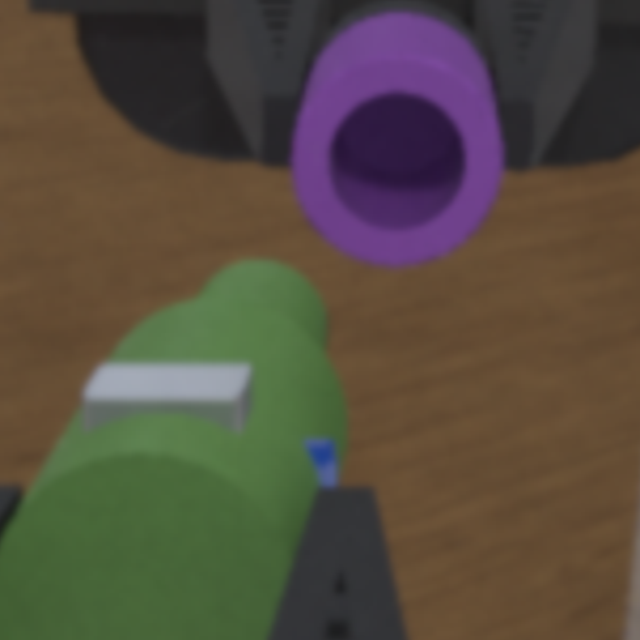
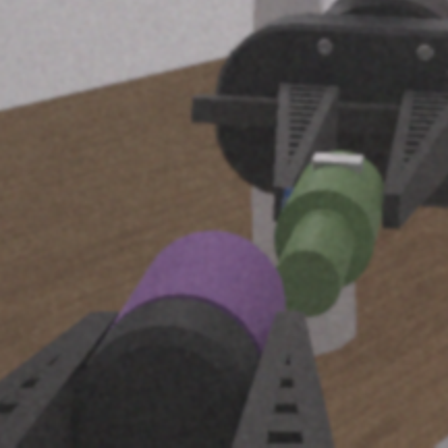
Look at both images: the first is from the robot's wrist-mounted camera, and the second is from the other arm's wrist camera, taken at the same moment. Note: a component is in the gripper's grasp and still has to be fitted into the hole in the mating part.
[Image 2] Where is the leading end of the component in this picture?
(306, 283)
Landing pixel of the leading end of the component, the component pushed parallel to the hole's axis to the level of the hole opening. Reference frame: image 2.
(291, 355)
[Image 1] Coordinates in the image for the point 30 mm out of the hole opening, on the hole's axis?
(394, 248)
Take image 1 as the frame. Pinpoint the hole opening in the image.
(397, 161)
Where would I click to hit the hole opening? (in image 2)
(212, 302)
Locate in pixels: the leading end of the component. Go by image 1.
(260, 327)
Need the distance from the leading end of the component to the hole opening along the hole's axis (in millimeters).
27
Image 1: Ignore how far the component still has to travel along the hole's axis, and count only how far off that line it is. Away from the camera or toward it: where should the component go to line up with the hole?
Toward it
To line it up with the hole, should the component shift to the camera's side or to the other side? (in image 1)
the camera's side
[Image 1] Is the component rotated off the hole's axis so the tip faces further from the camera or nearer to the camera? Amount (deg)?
1° nearer
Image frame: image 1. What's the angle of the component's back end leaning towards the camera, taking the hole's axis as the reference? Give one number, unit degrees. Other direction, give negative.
-1
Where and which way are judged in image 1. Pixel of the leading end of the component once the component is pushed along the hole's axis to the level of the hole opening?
(280, 237)
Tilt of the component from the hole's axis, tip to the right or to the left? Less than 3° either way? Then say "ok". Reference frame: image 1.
Right
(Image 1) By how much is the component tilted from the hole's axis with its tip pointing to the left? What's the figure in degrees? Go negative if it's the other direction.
-4
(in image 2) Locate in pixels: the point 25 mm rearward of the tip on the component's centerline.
(325, 236)
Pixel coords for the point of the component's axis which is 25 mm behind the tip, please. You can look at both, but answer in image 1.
(213, 439)
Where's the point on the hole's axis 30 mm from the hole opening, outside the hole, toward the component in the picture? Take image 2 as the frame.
(242, 233)
